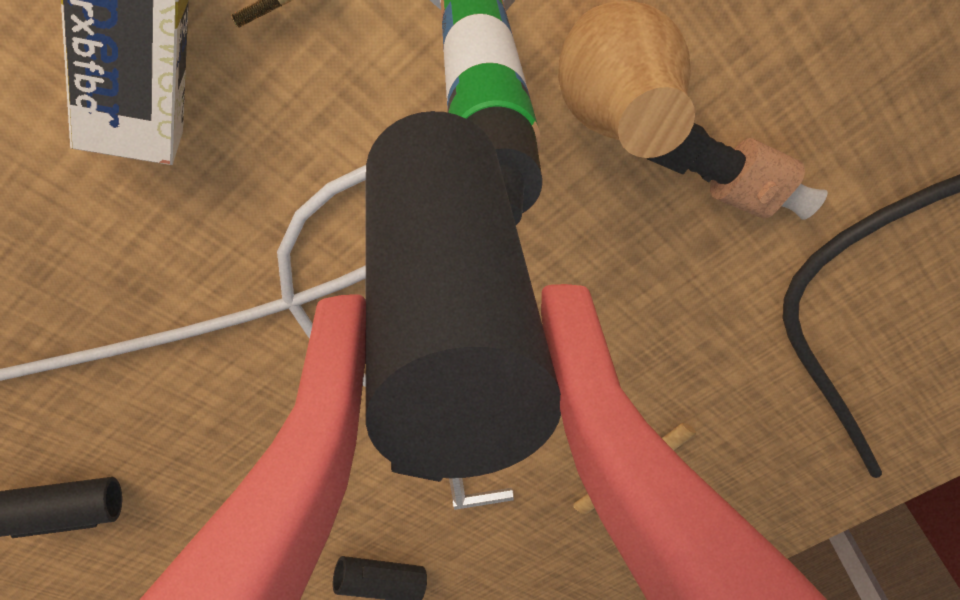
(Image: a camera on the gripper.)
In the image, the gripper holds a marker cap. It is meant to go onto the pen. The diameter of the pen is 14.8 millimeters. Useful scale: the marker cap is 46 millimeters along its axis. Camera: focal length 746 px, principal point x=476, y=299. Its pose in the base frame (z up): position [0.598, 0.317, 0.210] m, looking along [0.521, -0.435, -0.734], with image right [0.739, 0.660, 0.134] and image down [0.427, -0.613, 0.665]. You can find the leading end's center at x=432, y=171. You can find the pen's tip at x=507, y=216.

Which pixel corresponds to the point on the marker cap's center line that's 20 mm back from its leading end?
x=443, y=254

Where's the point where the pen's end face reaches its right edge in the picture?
x=521, y=214

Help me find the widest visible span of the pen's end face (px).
29

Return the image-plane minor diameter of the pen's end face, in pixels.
24

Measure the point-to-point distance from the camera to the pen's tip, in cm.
11.7 cm

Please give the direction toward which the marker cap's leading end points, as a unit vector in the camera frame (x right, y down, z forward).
[-0.11, -0.64, 0.76]

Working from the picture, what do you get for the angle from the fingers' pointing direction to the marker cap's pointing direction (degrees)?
7.3

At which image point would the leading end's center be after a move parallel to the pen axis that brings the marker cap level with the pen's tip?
x=432, y=163

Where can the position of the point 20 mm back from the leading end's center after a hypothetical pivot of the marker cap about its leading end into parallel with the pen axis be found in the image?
x=434, y=250

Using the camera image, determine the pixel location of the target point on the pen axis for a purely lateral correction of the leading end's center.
x=509, y=224

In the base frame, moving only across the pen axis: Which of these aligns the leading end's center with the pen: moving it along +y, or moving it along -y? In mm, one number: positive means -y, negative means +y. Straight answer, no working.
0

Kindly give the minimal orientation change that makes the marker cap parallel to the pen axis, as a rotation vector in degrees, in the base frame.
[0, -4, 0]

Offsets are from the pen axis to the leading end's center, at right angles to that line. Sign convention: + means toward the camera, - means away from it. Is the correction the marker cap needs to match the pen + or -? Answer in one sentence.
The correction is -.

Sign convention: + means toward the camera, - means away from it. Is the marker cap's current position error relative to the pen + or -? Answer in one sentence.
The error is +.

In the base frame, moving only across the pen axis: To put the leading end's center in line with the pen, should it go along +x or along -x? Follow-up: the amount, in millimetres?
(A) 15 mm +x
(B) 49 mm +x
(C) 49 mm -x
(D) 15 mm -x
A

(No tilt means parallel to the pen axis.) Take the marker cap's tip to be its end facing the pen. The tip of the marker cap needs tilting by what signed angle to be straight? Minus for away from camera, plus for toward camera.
-2.4°

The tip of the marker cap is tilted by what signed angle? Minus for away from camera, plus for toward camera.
+2.4°

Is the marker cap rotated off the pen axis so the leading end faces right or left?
Left

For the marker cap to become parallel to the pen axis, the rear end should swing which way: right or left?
Left

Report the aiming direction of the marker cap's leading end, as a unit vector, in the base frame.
[0.04, -0.01, -1.00]
